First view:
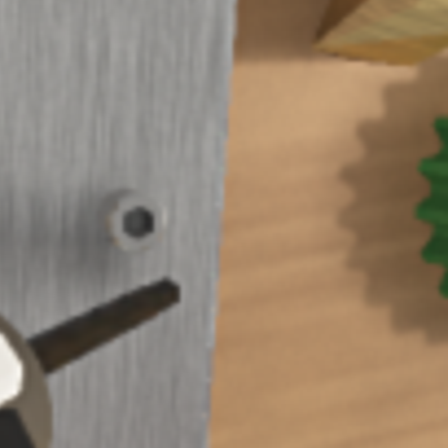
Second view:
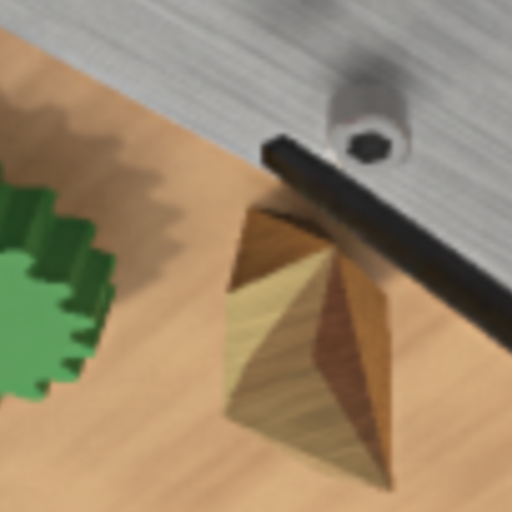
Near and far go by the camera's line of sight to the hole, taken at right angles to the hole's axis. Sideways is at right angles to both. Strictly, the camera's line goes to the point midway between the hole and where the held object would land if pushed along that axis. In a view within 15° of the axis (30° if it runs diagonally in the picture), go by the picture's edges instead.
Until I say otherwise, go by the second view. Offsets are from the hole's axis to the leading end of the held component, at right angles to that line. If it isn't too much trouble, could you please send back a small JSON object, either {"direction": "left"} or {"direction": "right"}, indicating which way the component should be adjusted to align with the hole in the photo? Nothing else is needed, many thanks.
{"direction": "right"}

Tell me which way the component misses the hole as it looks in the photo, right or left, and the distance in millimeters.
Left, 7 millimeters

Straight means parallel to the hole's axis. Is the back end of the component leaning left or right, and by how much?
Right, 19°

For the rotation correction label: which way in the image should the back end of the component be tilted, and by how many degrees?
Left, 19°

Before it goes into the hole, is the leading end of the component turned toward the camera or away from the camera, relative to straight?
away

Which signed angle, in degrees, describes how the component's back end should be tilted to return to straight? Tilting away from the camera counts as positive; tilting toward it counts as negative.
+22°

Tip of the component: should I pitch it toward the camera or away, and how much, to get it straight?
Toward, 22°

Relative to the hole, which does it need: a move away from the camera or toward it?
away

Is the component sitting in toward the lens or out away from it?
in
